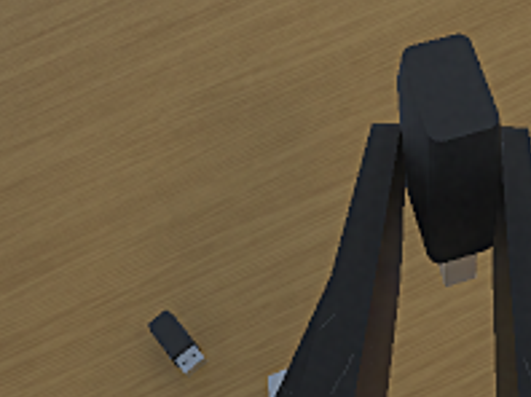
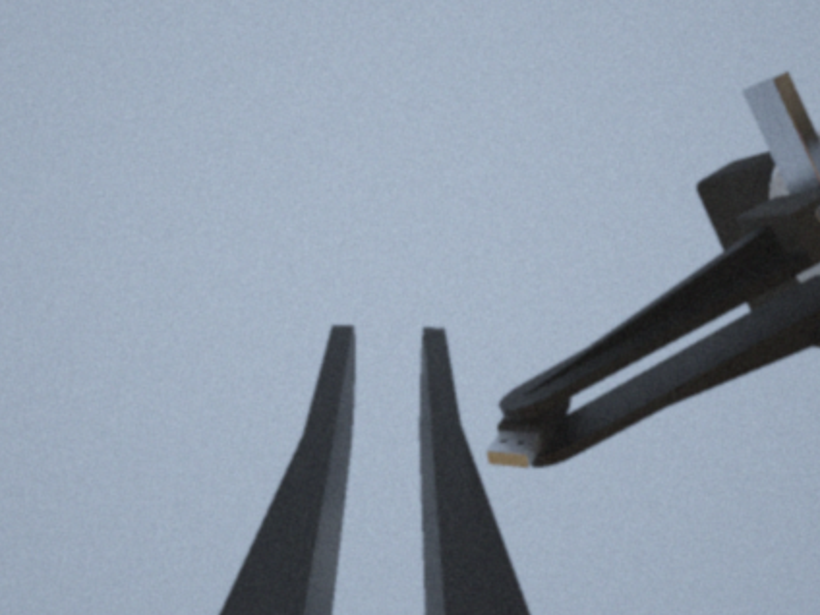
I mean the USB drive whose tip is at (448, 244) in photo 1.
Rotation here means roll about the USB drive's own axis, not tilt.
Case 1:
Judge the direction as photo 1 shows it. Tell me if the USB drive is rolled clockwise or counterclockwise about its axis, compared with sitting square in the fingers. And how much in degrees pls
counterclockwise, 19°

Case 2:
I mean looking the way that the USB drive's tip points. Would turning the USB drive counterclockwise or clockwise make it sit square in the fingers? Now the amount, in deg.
clockwise, 19°

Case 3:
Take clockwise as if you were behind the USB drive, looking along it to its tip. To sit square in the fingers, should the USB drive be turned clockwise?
yes
